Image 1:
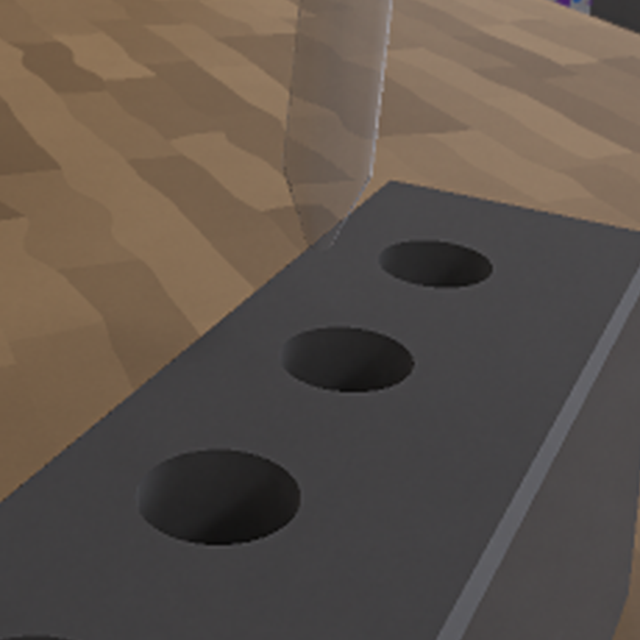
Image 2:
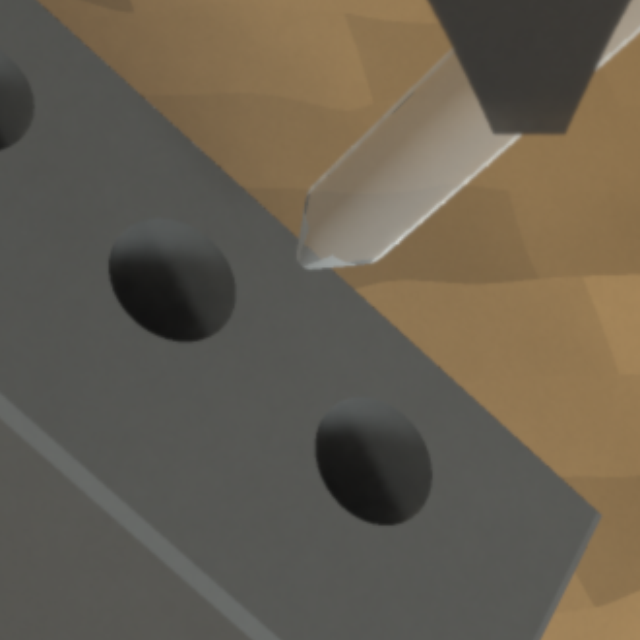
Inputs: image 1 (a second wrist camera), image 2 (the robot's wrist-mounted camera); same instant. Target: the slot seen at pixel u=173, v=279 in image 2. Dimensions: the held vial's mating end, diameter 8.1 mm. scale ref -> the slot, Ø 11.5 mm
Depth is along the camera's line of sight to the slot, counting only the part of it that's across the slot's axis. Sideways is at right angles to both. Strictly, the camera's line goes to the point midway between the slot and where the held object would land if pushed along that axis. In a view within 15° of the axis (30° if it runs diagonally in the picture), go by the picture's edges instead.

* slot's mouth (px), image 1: (346, 358)
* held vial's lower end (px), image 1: (318, 246)
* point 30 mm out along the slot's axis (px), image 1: (370, 14)
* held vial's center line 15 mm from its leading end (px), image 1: (336, 87)
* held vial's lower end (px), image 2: (307, 258)
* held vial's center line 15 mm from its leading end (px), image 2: (396, 175)
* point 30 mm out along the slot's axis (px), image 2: (355, 89)
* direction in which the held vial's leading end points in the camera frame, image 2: [-0.56, 0.50, 0.67]
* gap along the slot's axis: 6.1 mm
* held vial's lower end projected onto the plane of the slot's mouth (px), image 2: (272, 290)
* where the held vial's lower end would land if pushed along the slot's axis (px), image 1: (314, 310)

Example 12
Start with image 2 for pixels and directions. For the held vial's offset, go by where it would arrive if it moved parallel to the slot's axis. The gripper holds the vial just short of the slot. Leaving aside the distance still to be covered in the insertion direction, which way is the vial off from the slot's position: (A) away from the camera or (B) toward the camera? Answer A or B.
A

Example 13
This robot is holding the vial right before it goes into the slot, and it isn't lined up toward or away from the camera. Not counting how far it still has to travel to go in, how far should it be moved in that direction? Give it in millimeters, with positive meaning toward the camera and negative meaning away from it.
+6.5 mm

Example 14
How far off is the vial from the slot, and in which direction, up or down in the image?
6.6 mm down

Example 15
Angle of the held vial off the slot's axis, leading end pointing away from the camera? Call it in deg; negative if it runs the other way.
+3

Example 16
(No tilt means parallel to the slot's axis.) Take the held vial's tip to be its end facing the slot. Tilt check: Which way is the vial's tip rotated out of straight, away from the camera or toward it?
The tip is rotated 3° away from the camera.

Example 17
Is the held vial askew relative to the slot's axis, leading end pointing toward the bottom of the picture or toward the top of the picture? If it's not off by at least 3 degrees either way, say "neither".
neither
